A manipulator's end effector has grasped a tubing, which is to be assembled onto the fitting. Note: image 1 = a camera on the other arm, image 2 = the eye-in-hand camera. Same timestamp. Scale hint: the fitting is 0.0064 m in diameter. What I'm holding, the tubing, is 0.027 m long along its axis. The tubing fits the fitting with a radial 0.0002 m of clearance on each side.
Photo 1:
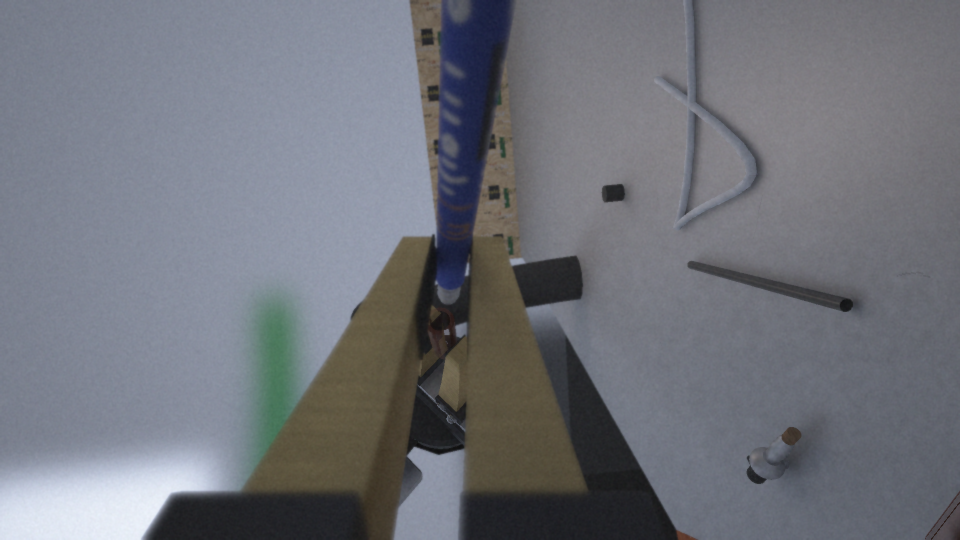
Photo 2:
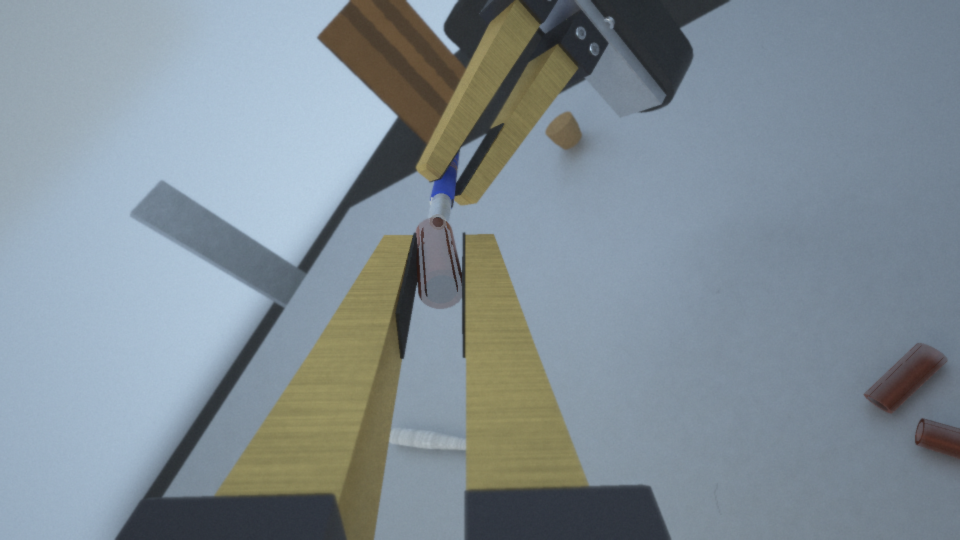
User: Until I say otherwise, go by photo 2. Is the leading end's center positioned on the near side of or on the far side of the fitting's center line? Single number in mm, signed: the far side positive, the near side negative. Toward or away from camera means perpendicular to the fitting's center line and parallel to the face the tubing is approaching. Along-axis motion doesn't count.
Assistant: -3.5
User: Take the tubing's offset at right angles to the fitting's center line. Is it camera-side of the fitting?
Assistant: Yes.
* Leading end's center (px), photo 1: [439, 320]
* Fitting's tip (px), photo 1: [448, 296]
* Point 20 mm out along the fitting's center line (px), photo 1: [446, 316]
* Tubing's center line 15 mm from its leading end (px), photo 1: [443, 336]
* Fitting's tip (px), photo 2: [438, 222]
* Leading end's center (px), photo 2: [434, 234]
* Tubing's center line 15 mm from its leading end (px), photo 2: [437, 262]
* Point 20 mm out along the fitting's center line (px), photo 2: [432, 254]
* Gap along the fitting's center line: 15.7 mm
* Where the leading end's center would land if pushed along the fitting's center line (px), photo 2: [438, 210]
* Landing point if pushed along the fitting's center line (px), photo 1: [440, 305]
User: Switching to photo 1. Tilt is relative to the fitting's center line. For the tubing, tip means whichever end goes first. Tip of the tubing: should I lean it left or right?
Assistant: Right.
